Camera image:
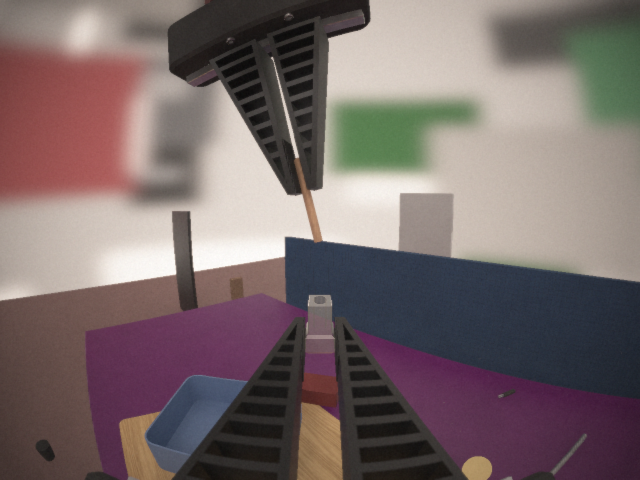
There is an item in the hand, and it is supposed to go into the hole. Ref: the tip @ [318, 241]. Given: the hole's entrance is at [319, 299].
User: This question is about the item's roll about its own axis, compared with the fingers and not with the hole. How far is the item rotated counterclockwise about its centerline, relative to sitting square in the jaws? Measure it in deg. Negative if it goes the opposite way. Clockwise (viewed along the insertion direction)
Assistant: 15.0
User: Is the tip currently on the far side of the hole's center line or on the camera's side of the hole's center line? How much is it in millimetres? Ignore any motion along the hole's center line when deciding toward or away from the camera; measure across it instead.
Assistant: 12.4 mm to the far side
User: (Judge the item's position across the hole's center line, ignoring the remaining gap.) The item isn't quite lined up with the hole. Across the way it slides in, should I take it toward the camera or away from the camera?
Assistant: toward
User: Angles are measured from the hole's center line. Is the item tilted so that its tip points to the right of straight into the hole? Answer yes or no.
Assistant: yes
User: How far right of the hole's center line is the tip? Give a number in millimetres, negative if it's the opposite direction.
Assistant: -0.7
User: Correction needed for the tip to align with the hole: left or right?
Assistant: right
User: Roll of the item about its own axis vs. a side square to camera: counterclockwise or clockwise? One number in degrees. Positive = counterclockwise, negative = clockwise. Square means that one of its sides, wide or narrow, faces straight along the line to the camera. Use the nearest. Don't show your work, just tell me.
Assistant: 1.9
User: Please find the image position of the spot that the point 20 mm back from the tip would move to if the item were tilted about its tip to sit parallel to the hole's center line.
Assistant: [318, 201]
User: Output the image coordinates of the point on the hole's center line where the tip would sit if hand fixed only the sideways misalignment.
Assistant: [319, 243]
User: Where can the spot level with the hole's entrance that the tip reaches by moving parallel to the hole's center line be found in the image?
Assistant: [318, 293]
